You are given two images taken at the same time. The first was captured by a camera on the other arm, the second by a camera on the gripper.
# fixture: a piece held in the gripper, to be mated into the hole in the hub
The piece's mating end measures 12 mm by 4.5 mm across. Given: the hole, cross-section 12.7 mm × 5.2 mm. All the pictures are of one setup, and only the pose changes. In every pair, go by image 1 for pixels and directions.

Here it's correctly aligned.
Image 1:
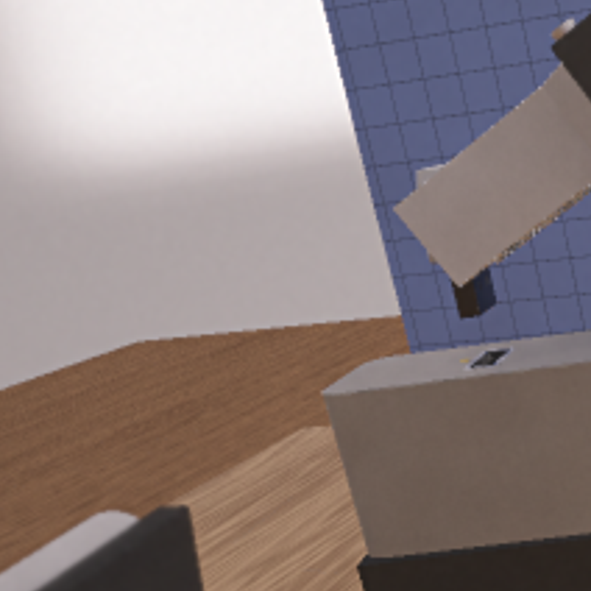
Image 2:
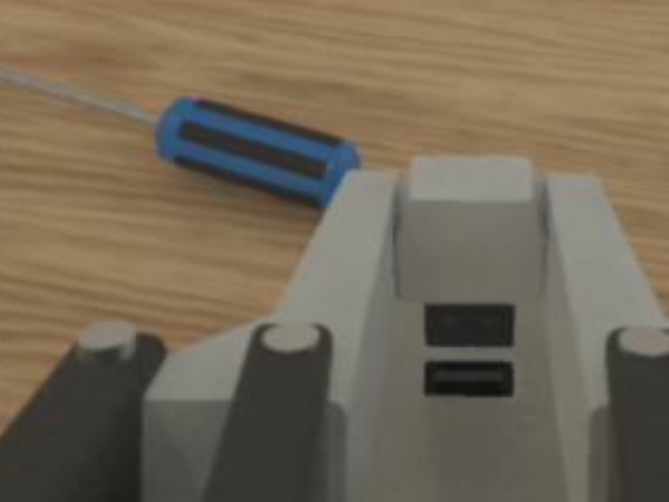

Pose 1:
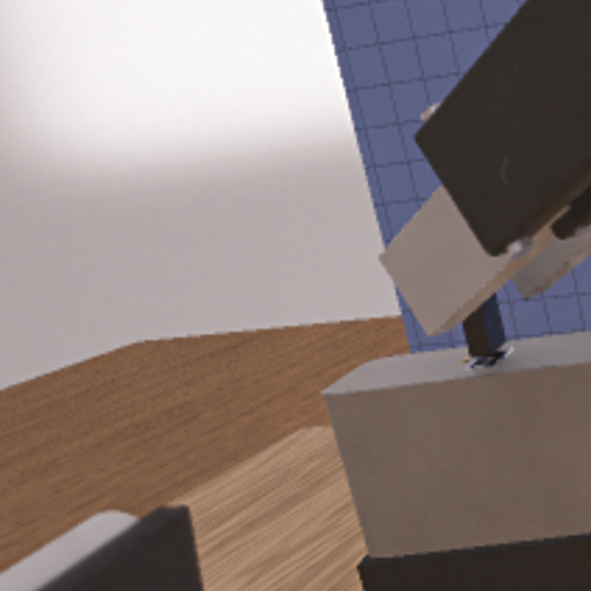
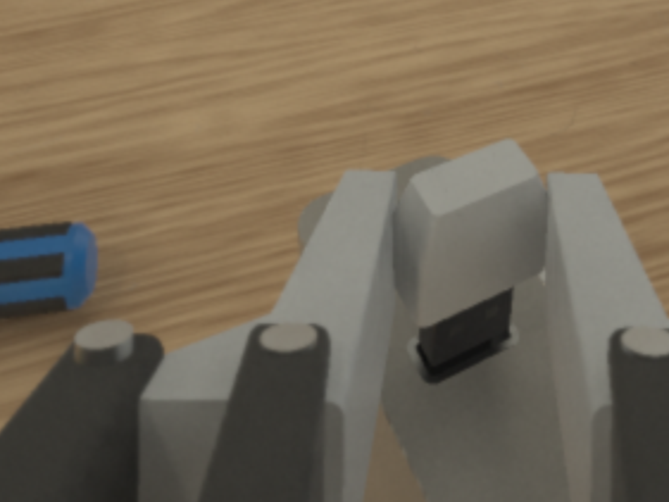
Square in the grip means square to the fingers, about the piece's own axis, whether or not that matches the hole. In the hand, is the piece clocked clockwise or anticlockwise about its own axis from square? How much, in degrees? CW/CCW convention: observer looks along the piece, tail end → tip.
30 degrees anticlockwise
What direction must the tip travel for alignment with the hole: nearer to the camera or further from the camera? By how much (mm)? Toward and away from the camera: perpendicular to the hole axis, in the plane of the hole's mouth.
0 mm
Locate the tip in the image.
(489, 350)

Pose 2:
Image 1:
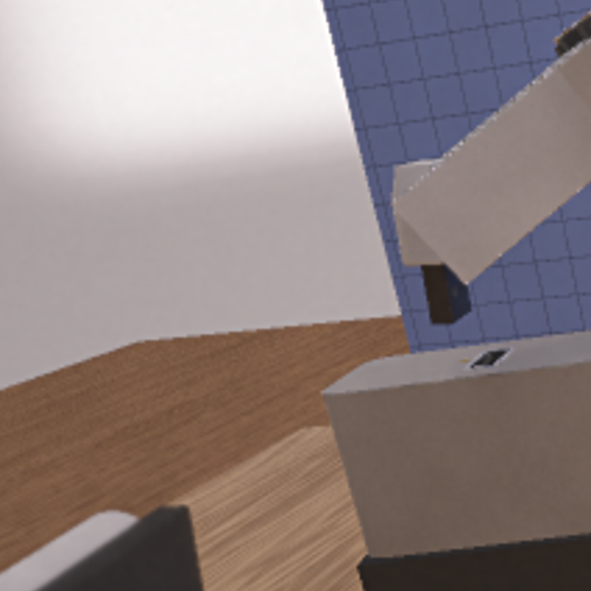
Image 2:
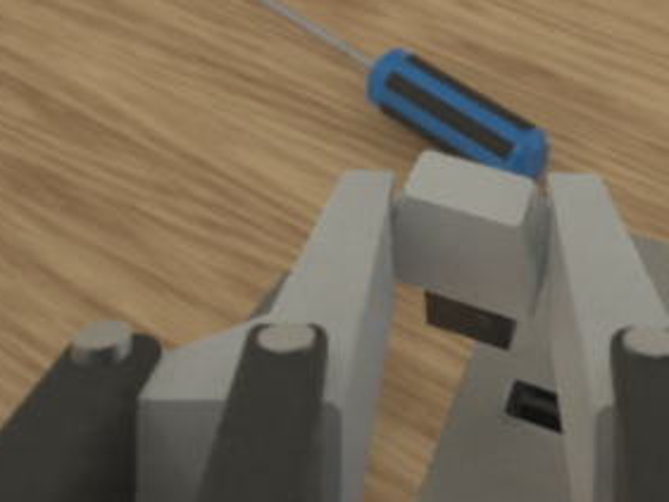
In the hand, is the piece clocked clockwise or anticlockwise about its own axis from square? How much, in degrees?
18 degrees clockwise
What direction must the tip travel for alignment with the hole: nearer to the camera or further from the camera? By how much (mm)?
11 mm further
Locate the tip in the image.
(452, 318)

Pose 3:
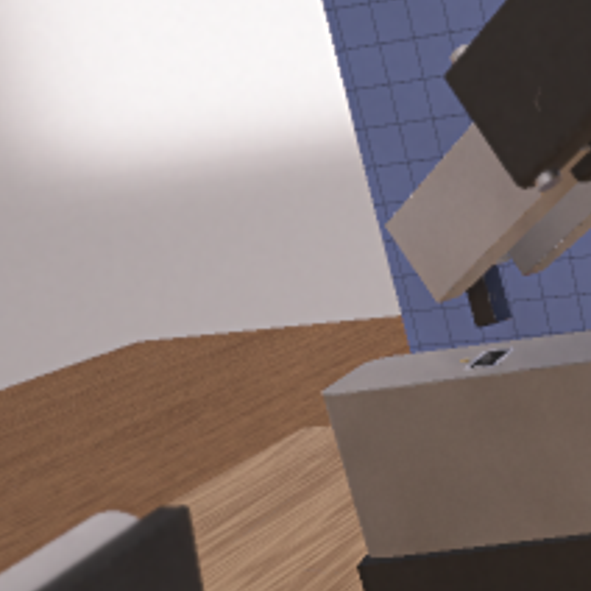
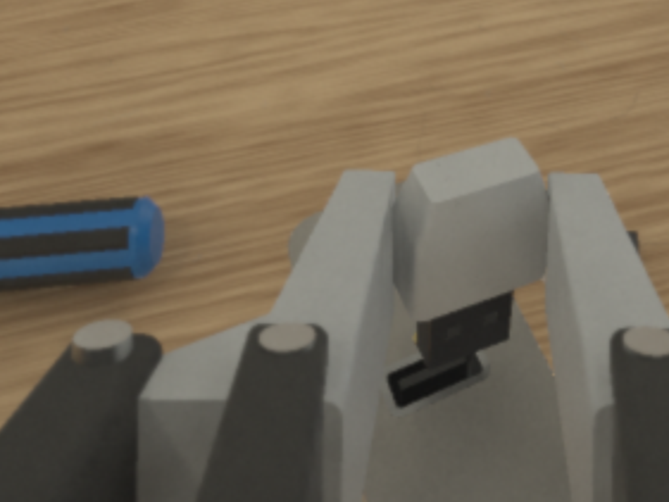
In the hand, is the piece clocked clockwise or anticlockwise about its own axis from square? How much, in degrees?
26 degrees anticlockwise
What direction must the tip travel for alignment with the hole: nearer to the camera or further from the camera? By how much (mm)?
3 mm nearer
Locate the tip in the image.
(494, 323)

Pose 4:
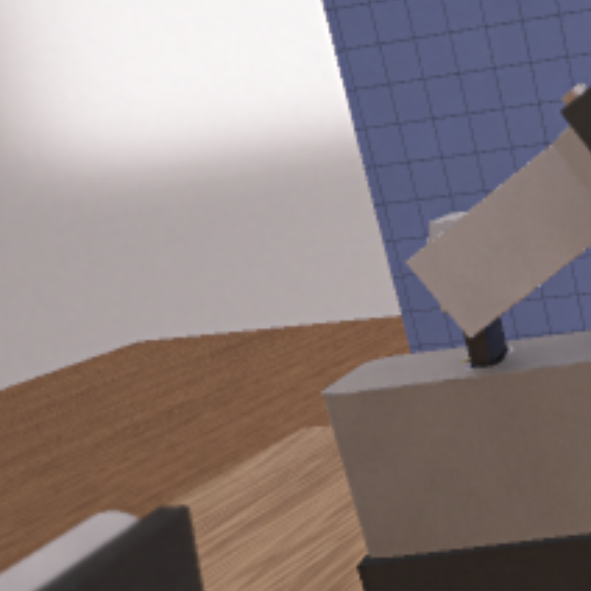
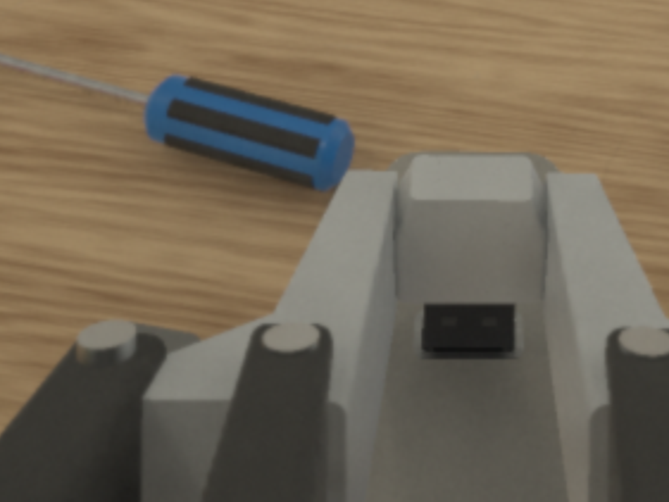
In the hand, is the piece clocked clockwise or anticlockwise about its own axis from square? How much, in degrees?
1 degree anticlockwise
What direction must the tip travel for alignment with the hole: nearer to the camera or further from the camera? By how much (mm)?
0 mm
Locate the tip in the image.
(489, 357)

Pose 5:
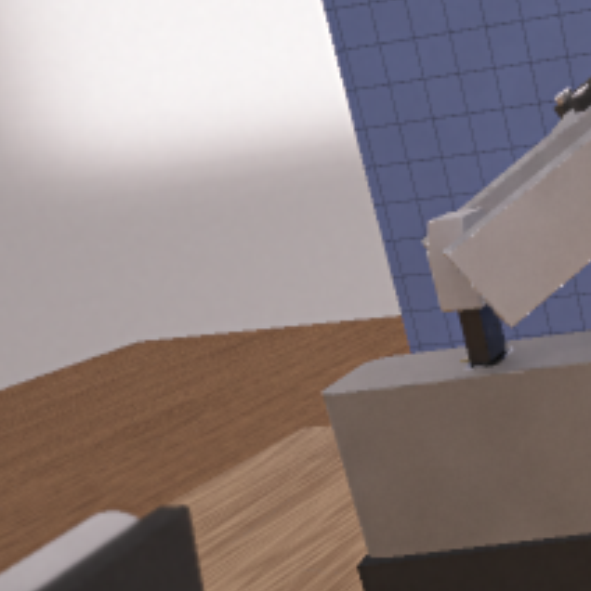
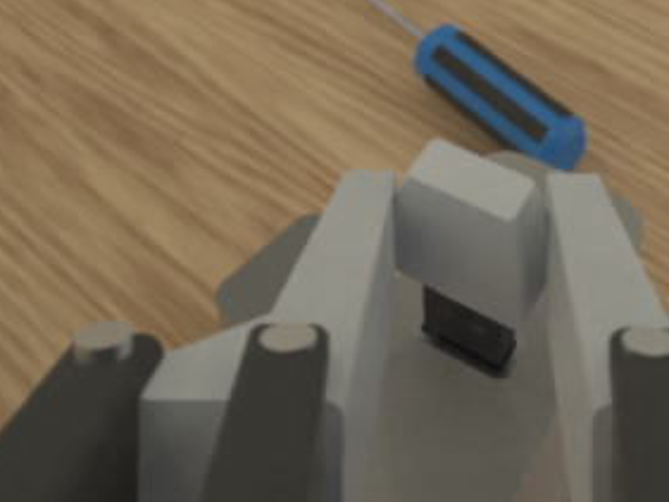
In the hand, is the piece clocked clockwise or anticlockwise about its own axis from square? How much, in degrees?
28 degrees clockwise
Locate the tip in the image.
(489, 356)
